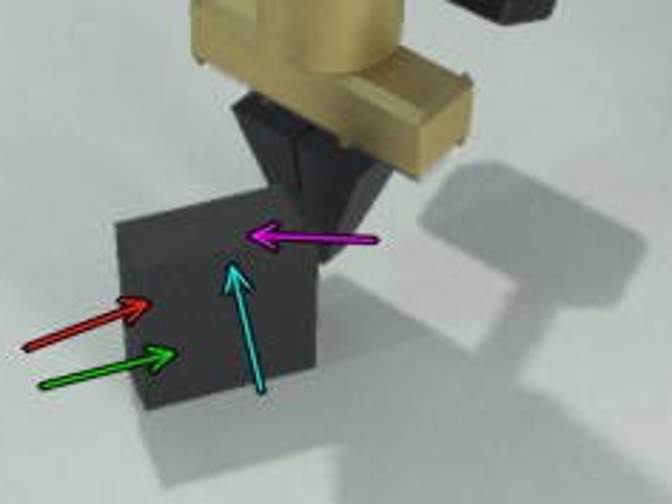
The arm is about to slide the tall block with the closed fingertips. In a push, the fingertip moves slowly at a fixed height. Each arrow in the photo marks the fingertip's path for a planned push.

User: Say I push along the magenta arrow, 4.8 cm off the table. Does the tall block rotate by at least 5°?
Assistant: Yes

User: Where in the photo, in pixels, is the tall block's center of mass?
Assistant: (218, 298)
